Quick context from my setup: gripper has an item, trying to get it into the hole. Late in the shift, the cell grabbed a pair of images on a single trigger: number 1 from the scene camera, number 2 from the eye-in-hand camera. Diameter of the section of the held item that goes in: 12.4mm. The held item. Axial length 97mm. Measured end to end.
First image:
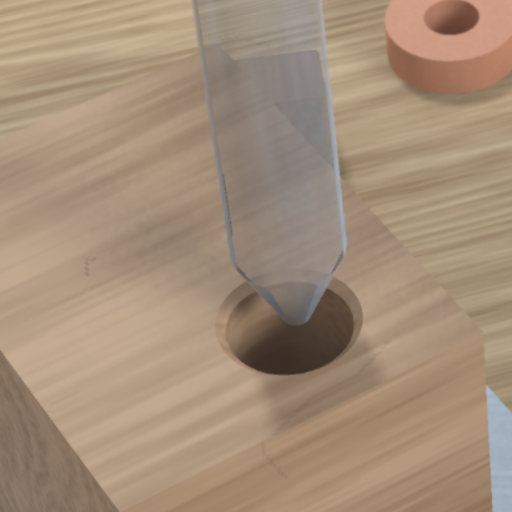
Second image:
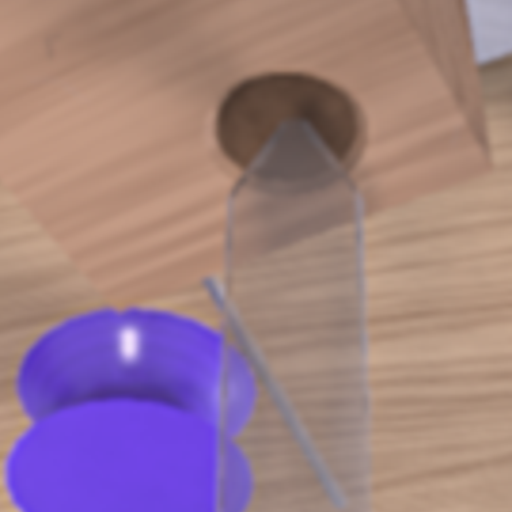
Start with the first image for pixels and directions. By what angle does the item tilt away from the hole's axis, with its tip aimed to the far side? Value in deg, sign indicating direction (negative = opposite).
4
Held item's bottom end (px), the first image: (296, 314)
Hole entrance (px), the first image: (288, 321)
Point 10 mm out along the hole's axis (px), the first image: (281, 255)
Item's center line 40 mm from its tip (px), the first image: (262, 48)
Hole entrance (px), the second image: (286, 134)
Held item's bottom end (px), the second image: (295, 130)
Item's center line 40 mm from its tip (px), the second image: (294, 453)
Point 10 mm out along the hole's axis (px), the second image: (285, 198)
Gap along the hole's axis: 0 mm
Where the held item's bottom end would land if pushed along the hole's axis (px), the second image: (295, 129)
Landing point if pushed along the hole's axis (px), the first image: (296, 316)
